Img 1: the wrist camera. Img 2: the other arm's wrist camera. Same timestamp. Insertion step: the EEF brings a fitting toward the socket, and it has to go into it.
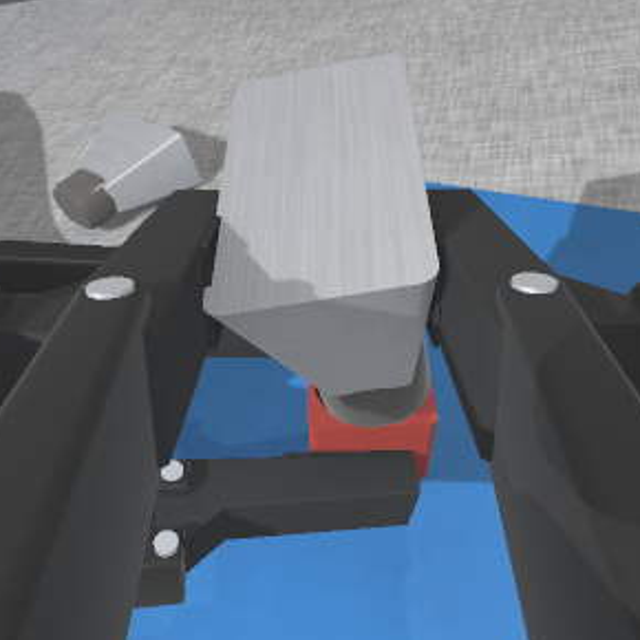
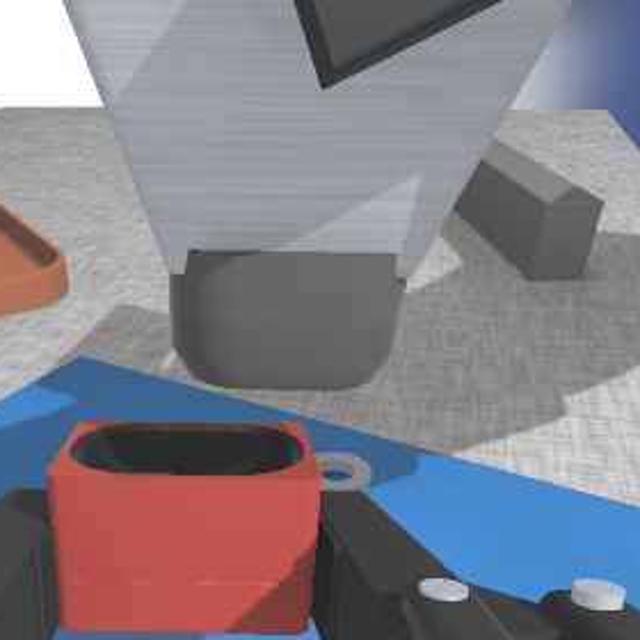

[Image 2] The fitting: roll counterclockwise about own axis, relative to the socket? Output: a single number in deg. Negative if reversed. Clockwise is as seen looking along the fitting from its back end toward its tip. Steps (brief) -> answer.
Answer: Across its tip, its midline runs from [185, 358] to [375, 363]
Matched to the socket, that would run from [185, 359] to [374, 362]
So it's rolled about 1° clockwise
=> -1

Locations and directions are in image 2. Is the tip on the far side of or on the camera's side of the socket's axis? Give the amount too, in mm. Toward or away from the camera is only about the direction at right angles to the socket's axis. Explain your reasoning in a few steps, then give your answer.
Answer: Image 2: tip at [279, 361], socket at [187, 446]
Image 1: tip at [377, 370], socket at [367, 359]
Let g be the gap along the axis, d the offset away from image 2's camera, and s the offset to the right in image 2
s ≈ 13.0 mm
In image 2 it looks 11.9 mm out along the axis: 0.96 g + 0.29 d - 0.02 s = 11.9
In image 1 it looks 2.1 mm across the axis (right is positive): 0.99 d + 0.1 s = 2.1
Solving: g = 12.4 mm, d = 0.8 mm
=> far side, 0.8 mm

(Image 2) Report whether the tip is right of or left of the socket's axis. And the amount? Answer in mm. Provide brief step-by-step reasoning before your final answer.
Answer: Tip at [279, 361], socket at [187, 446]
Gap along the axis ≈ 12.5 mm
Pushed straight in, it lands at [275, 446]
Its miss has a component of 88.0 px right
Scale that way ≈ 6.76 px/mm
Offset = 88.0 / 6.76 = 13.0 mm
=> right, 13.0 mm

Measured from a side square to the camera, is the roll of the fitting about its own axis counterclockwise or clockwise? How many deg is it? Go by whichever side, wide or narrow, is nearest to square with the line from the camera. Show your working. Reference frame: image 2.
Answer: Across its tip, its midline runs from [185, 358] to [375, 363]
Square to the camera, that would run from [185, 356] to [375, 365]
So it's rolled about 4° counterclockwise
=> counterclockwise, 4°

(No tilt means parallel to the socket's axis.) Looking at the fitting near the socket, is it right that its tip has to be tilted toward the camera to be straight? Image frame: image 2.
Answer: Yes

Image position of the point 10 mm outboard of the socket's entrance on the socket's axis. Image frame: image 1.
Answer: [369, 331]

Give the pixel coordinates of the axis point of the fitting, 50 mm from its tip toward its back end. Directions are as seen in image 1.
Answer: [324, 184]

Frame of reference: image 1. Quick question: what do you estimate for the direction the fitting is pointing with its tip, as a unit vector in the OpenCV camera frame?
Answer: [0.19, 0.69, 0.70]

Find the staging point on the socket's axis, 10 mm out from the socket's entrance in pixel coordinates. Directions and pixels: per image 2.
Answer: [187, 378]

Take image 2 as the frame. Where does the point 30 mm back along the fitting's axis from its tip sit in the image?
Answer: [297, 114]

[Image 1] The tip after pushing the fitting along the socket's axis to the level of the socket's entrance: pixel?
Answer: [374, 405]
